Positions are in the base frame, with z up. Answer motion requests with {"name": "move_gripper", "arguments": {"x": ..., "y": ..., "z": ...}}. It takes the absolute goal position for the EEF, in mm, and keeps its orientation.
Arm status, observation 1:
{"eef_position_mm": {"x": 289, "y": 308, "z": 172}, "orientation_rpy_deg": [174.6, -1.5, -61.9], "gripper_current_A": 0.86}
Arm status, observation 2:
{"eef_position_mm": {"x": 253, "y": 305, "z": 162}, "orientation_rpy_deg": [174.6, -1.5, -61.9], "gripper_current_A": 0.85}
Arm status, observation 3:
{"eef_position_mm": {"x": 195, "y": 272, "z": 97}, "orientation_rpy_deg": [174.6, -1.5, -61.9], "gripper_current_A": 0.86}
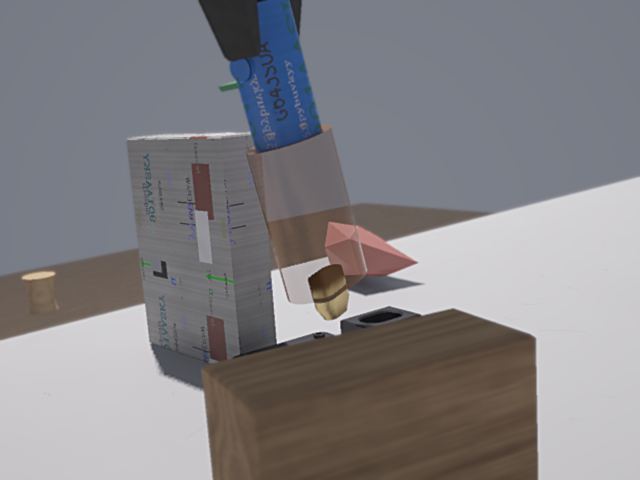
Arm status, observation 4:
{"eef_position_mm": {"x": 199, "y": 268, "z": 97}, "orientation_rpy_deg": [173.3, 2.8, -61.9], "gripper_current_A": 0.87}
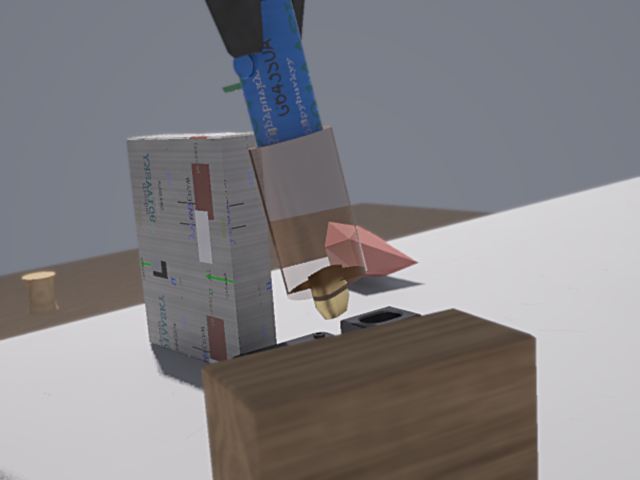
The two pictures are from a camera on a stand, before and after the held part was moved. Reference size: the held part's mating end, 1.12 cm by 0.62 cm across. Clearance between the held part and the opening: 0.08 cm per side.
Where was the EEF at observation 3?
{"x": 195, "y": 272, "z": 97}
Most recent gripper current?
0.87 A
